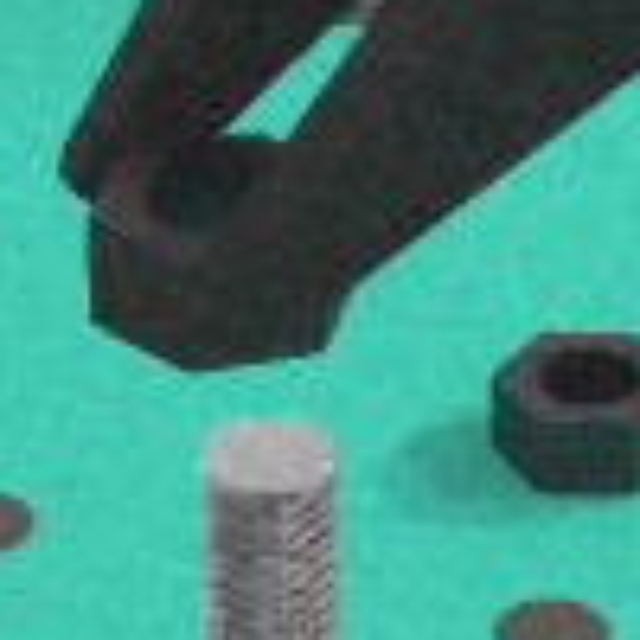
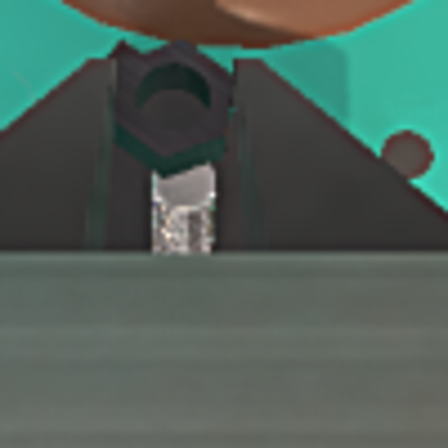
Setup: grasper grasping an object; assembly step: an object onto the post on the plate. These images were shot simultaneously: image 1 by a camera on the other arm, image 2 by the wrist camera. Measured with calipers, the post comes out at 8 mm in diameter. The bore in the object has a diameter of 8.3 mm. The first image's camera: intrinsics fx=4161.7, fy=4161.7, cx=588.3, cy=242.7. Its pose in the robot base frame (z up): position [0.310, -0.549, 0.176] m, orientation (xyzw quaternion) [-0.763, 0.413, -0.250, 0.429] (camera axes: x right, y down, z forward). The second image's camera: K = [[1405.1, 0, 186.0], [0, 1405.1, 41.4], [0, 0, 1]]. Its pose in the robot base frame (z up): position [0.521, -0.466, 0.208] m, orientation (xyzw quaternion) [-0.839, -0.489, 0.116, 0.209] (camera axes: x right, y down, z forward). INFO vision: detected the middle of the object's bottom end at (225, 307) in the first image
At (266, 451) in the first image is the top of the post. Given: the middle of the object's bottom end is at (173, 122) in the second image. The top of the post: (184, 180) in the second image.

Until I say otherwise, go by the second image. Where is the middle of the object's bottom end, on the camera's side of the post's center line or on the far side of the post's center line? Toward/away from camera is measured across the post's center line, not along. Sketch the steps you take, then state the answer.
The second image: leading end at (173, 122), post at (184, 180)
The first image: leading end at (225, 307), post at (266, 451)
Let g be the gap along the axis, d the offset away from the second image's camera, and s the offset to the right in the second image
s ≈ -1.3 mm
In the second image it looks 6.7 mm out along the axis: 0.37 g + 0.93 d + 0.01 s = 6.7
In the first image it looks 7.8 mm out along the axis: 0.84 g - 0.22 d + 0.5 s = 7.8
Solving: g = 10.8 mm, d = 2.9 mm
Answer: far side

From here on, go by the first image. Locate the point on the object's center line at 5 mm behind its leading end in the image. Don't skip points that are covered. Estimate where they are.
(223, 226)

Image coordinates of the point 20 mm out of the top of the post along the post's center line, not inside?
(262, 135)

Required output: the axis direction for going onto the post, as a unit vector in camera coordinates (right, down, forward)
[-0.03, 0.86, 0.51]

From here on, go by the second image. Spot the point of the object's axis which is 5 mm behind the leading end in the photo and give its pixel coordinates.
(173, 103)

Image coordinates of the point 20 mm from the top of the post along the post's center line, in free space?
(185, 111)

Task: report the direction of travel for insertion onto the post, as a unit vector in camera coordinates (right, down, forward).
[-0.01, 0.46, 0.89]

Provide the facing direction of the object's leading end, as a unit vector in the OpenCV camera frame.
[-0.01, 0.46, 0.89]

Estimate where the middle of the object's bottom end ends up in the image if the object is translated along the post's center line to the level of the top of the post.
(173, 158)

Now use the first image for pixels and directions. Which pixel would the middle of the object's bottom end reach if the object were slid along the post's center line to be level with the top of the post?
(228, 476)
